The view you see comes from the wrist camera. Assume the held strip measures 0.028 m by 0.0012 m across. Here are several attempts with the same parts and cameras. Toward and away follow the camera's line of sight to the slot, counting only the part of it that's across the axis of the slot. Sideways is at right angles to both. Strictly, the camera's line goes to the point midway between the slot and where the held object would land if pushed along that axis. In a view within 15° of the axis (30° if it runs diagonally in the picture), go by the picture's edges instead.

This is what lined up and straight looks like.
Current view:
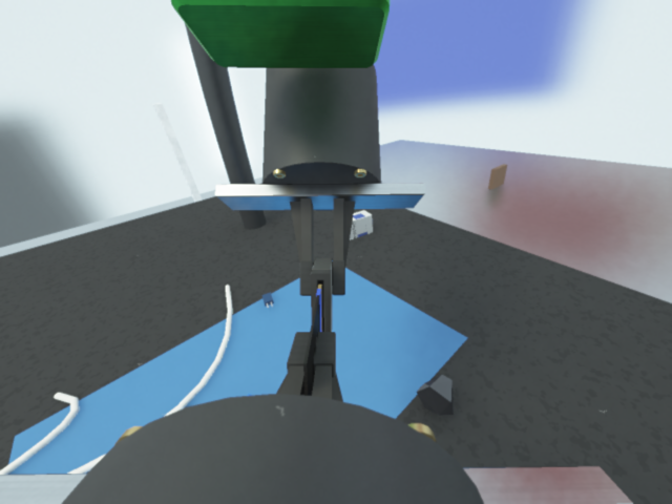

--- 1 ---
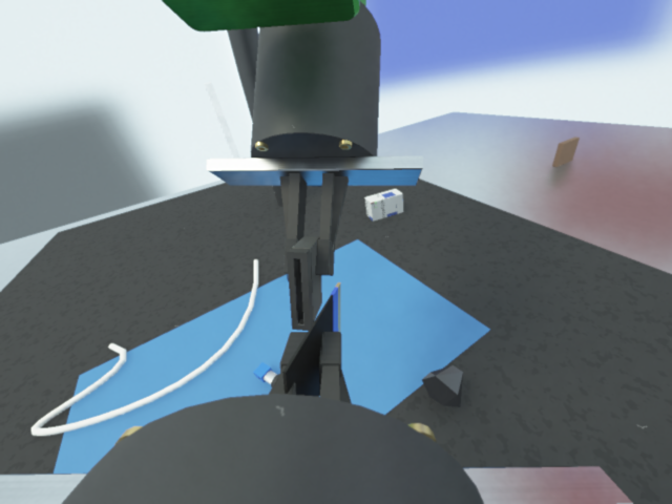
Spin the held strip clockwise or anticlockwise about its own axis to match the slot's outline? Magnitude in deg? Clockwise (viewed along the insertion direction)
0 deg

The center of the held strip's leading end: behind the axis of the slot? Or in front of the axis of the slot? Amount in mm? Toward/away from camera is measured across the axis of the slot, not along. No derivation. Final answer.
0 mm

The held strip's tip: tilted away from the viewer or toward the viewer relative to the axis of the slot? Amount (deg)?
2 deg toward

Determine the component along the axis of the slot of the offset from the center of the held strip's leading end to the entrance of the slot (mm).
2

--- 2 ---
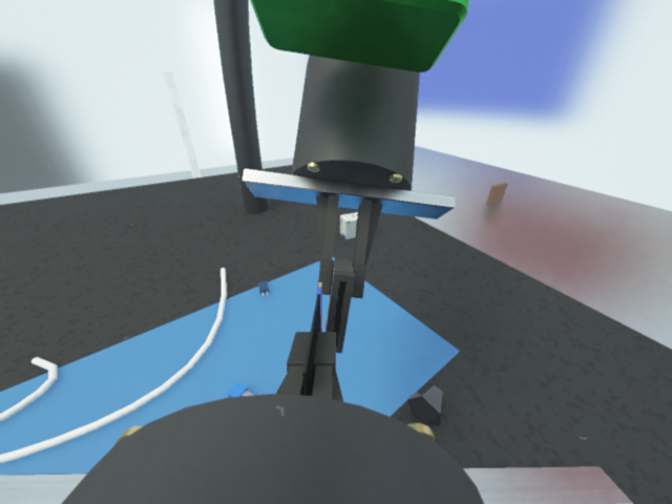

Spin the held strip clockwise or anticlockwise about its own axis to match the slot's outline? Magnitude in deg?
8 deg clockwise

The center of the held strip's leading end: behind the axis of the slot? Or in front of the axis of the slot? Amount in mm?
0 mm

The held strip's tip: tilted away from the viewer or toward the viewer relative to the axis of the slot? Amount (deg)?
3 deg toward

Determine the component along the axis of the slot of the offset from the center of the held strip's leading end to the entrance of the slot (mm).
1

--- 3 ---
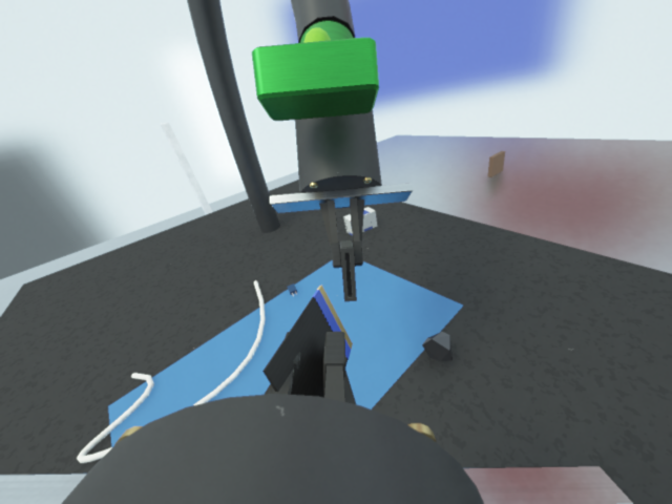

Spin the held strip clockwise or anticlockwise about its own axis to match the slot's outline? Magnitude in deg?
22 deg clockwise

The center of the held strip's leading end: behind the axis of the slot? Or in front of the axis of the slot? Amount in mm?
5 mm in front

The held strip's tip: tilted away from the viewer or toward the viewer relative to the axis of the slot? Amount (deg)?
2 deg toward

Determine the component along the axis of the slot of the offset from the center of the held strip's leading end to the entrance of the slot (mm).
61

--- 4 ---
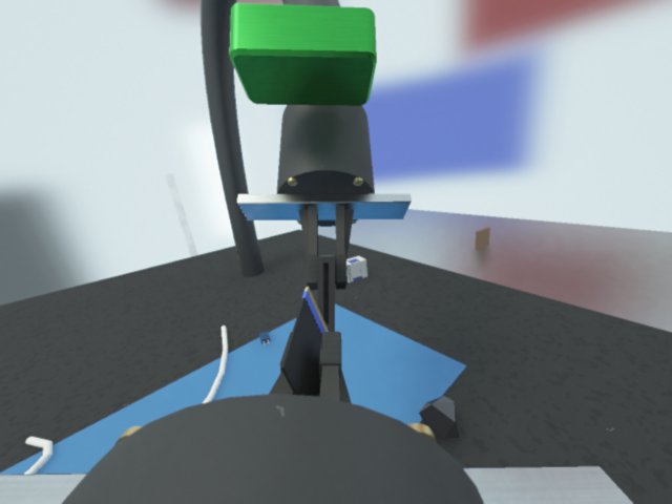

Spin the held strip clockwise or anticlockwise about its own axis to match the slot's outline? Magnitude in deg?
22 deg clockwise

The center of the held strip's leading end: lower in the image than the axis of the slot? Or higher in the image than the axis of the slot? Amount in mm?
6 mm lower

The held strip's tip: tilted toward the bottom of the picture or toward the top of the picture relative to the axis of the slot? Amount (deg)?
13 deg up

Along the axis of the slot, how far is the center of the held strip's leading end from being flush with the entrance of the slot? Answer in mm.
Unclear when looking along the axis: roughly 10 to 24 mm. A side view would help.

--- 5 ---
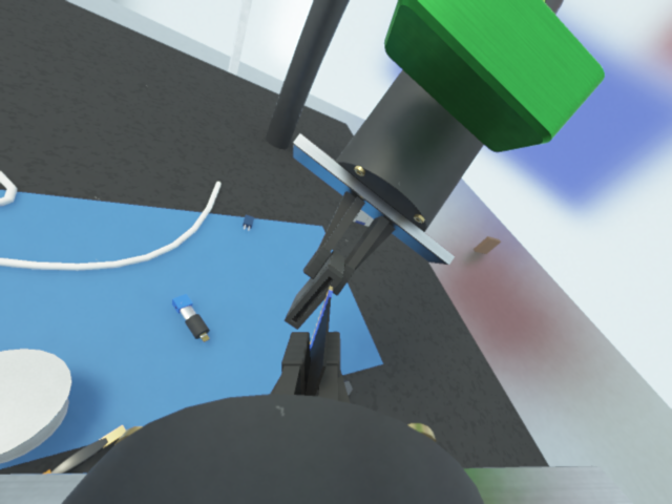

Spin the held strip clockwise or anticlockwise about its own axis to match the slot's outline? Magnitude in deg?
20 deg clockwise

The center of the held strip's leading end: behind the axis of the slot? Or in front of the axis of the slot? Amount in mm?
2 mm in front

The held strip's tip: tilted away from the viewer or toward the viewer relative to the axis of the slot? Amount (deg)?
8 deg away

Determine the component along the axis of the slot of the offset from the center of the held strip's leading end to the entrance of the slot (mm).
13

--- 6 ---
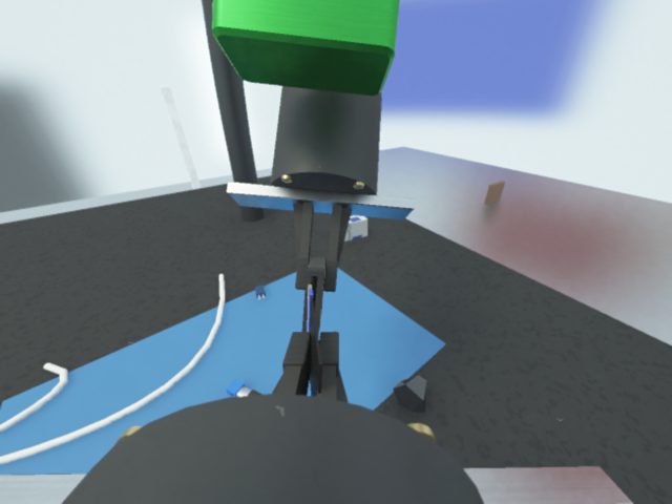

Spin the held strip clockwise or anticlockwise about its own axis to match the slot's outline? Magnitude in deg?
3 deg clockwise

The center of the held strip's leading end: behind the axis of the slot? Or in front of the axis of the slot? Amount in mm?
4 mm in front

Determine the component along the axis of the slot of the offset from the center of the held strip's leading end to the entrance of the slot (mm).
17

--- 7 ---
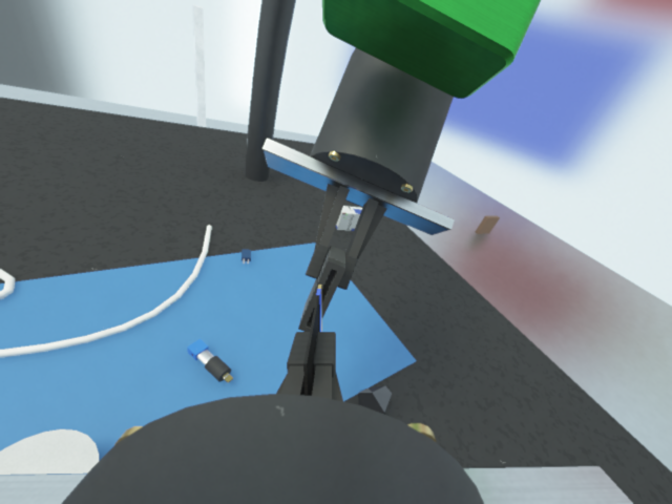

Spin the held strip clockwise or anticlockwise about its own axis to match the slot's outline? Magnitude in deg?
23 deg clockwise

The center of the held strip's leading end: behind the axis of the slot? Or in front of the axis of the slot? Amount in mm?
3 mm behind

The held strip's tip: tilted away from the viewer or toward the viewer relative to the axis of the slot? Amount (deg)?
3 deg away

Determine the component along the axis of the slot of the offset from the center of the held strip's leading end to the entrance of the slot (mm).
8
